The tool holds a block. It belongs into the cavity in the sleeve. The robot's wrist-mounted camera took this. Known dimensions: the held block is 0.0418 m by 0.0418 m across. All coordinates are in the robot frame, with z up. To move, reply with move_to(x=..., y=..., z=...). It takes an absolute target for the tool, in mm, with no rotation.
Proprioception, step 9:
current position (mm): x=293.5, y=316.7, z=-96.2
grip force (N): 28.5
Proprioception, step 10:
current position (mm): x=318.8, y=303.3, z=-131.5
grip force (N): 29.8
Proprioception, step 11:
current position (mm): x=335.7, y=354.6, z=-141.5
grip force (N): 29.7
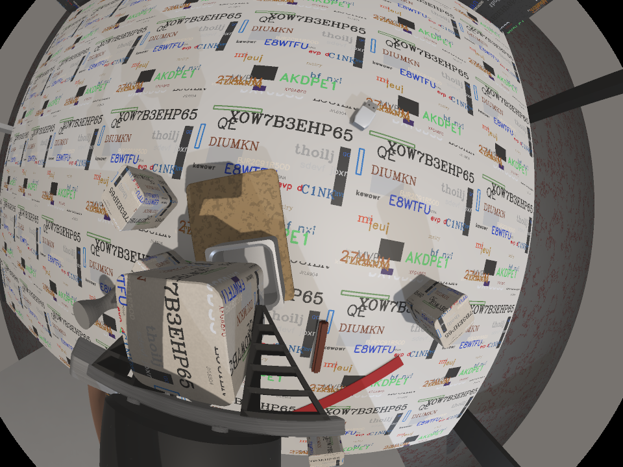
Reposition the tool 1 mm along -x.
move_to(x=334.7, y=354.6, z=-141.5)
